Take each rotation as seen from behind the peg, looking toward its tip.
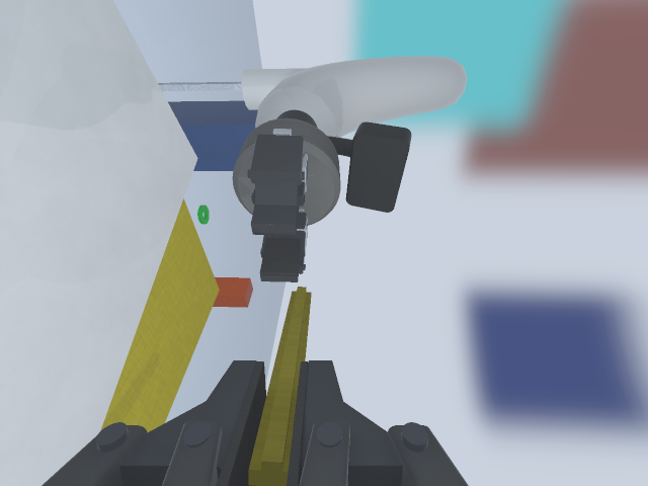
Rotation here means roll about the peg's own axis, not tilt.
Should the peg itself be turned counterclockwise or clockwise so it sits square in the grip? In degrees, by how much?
Counterclockwise, 4.6°

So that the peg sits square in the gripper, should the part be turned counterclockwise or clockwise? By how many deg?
Counterclockwise, 4.6°
